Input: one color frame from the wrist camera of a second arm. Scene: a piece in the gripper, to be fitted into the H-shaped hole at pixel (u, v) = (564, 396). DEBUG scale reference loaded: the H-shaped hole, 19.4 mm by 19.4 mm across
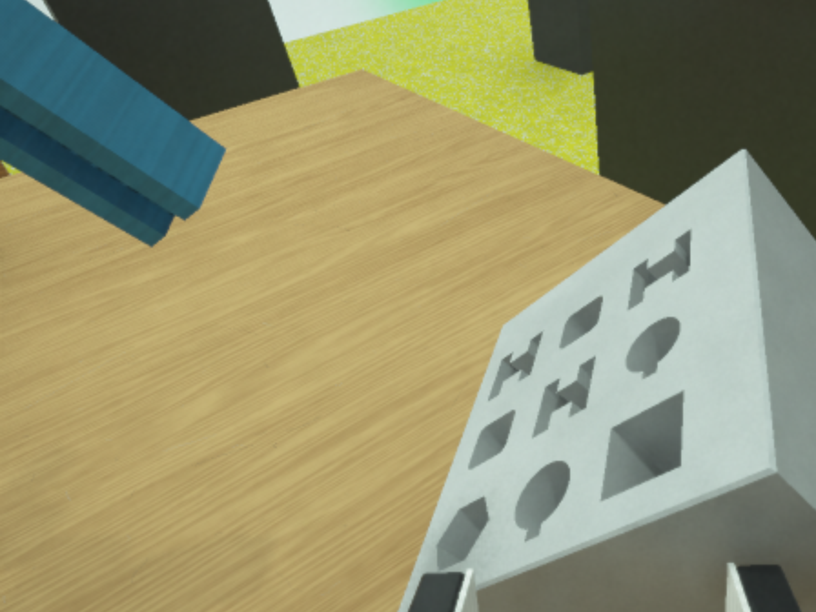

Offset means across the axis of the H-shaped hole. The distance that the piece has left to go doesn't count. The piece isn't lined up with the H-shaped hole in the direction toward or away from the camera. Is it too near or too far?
Too far
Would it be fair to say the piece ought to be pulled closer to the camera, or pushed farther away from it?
pulled
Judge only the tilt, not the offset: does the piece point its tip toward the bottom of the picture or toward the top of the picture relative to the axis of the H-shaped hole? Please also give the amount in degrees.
up, 3°
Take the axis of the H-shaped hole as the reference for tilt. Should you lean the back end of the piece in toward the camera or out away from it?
away
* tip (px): (189, 197)
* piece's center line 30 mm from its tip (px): (30, 93)
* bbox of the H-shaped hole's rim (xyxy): [532, 356, 595, 437]
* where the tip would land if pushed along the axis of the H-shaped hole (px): (500, 432)
